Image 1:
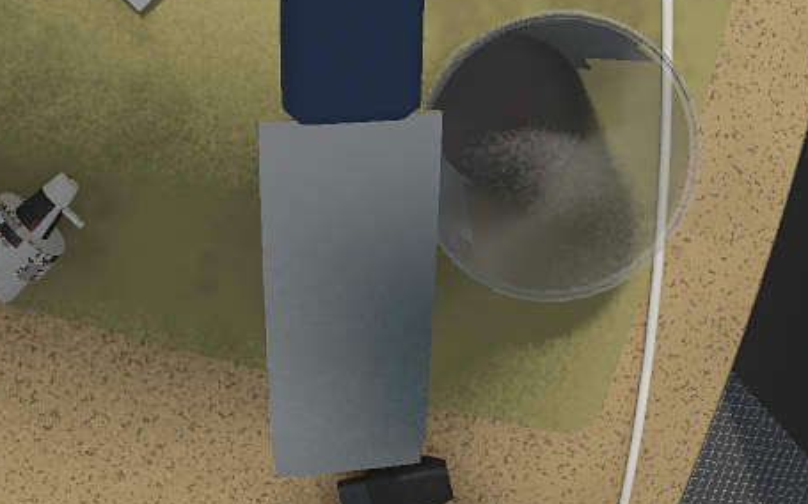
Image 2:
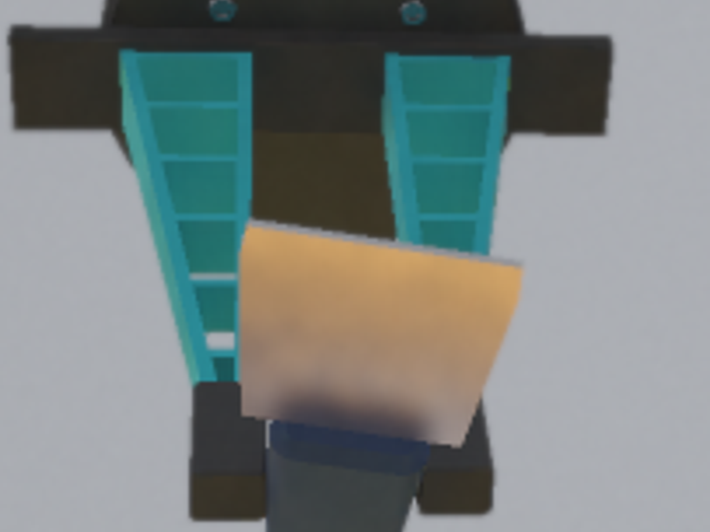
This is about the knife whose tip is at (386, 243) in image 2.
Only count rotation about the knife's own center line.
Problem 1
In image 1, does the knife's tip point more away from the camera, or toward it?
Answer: Away
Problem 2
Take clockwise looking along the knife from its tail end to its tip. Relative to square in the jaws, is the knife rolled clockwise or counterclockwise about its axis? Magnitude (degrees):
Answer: Counterclockwise, 9°
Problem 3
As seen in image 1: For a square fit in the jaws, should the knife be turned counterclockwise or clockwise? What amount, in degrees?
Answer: Clockwise, 9°
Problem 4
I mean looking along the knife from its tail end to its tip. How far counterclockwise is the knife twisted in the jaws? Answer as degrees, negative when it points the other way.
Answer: 9
